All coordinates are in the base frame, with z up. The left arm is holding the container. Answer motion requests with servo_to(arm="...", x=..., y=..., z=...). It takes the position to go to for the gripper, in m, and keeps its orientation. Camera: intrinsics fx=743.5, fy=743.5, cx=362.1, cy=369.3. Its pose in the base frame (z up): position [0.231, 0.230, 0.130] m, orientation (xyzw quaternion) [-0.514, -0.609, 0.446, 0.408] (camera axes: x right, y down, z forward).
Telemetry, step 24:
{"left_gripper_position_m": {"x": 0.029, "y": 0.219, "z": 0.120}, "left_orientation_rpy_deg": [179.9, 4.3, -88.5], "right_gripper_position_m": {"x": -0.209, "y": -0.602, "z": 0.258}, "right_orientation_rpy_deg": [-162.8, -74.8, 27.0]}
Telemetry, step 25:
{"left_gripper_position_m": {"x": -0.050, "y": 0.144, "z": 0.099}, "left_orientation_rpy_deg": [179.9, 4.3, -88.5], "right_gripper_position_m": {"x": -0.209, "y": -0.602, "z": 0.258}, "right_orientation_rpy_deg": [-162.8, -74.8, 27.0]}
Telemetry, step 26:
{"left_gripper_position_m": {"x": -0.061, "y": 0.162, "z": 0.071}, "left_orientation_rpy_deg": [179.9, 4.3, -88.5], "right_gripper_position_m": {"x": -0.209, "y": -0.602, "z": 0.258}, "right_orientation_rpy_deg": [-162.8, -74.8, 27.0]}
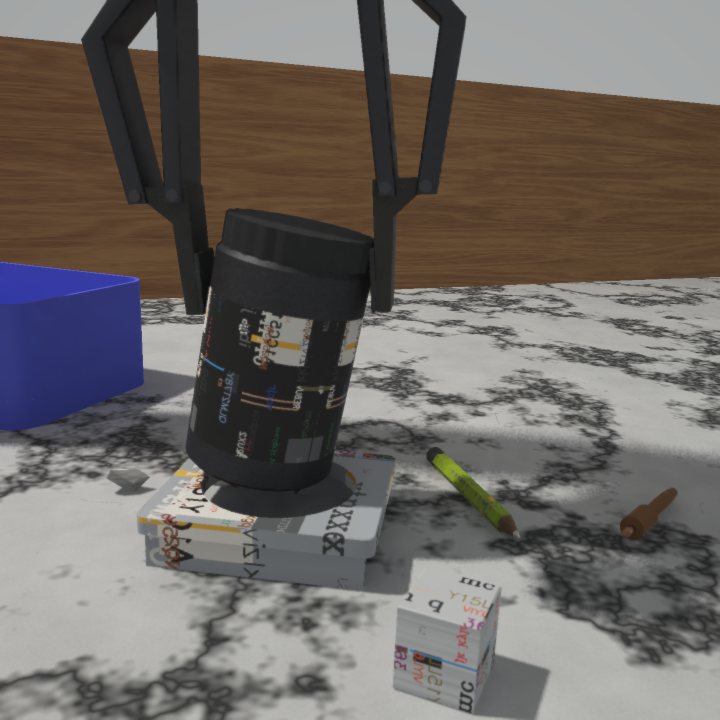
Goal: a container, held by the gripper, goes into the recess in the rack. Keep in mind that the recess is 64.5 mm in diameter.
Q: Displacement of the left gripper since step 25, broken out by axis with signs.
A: {"x": -0.011, "y": 0.018, "z": -0.028}

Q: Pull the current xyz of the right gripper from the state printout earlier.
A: {"x": -0.209, "y": -0.602, "z": 0.258}
